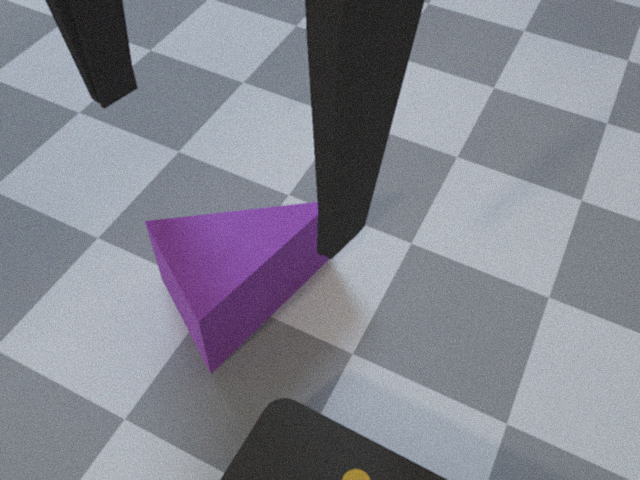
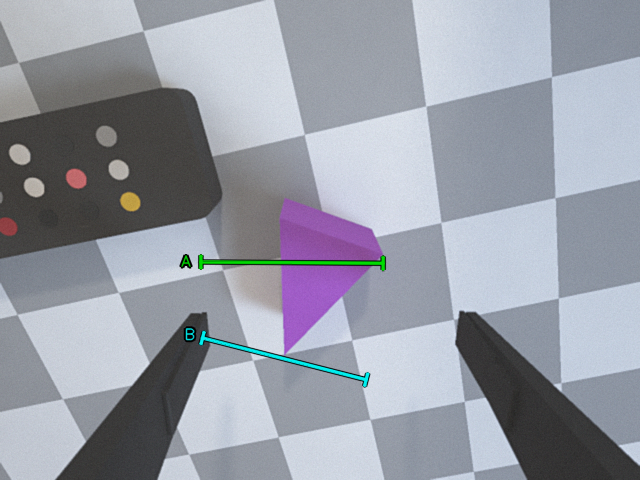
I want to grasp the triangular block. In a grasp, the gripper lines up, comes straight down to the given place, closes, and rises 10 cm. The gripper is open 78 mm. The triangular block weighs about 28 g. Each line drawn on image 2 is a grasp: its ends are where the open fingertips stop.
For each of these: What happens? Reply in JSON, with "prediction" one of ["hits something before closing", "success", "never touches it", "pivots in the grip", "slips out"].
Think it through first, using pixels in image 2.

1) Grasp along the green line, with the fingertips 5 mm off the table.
Open fingertips: [200, 262] and [383, 263]
Way in: clear.
The fingers overlap it by 25 mm from their tips.
Width at the pads: 25 mm
Once gripped, the pads press on it about 20° from head-on.
Weight: about 28 g
Center of mass: [314, 263], 4 mm horizontally from the middle of where it's gripped
The pads can hold that.
Answer: {"prediction": "success"}
